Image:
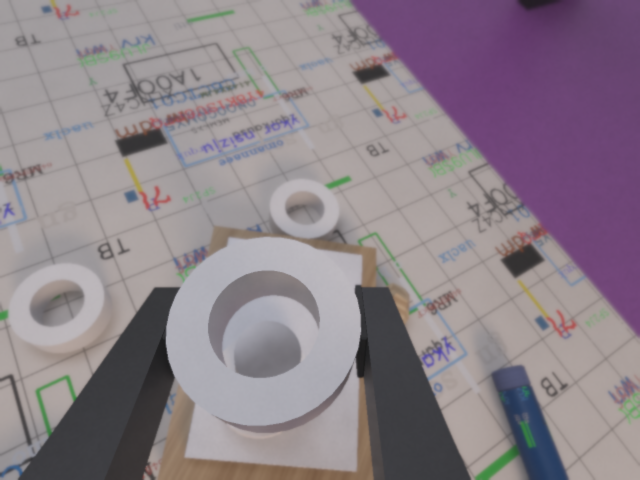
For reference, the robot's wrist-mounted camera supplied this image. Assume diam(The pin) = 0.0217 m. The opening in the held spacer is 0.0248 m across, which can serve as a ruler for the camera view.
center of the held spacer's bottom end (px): (271,341)
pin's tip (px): (268,353)
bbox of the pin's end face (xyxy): [233, 320, 301, 388]
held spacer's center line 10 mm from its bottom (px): (267,328)
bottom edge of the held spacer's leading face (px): (265,433)
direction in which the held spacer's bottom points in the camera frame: [0.00, 0.49, 0.87]
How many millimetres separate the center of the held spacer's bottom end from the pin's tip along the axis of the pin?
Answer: Unclear when looking along the axis: roughly 18 to 33 mm. A side view would help.
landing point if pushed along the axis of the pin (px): (266,365)
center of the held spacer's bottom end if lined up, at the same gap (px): (273,326)
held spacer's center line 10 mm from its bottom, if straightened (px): (273,329)
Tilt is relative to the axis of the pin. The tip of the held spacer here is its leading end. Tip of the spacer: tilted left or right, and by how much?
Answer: Right by 9°
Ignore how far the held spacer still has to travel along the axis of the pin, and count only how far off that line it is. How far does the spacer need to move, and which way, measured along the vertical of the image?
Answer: 3.9 mm toward the top
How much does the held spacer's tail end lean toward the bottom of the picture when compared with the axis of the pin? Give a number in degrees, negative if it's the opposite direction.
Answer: -1
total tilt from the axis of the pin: 9°
